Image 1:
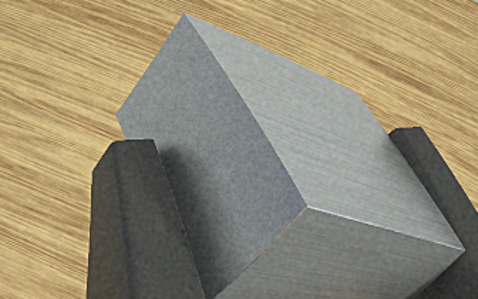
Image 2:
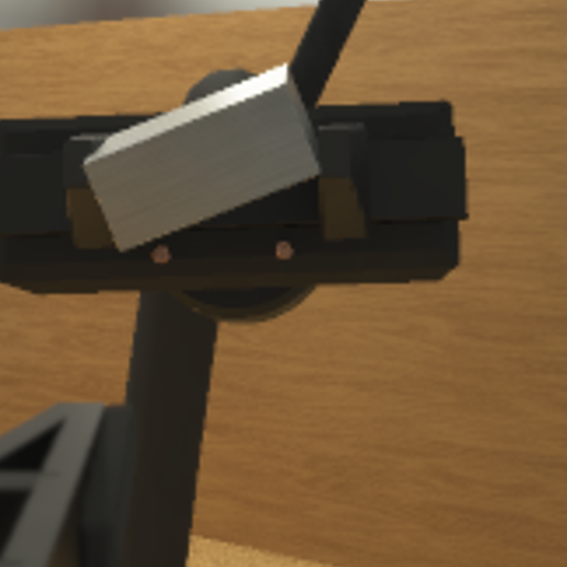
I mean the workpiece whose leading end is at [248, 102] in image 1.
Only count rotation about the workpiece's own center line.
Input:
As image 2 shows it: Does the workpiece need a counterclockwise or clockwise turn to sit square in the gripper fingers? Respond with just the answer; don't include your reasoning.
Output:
Clockwise
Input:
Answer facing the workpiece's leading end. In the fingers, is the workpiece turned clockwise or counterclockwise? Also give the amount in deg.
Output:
Counterclockwise, 20 degrees
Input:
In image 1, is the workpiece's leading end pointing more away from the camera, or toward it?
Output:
Away
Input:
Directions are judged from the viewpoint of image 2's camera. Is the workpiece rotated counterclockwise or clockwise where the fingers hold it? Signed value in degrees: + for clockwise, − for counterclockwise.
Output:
-20
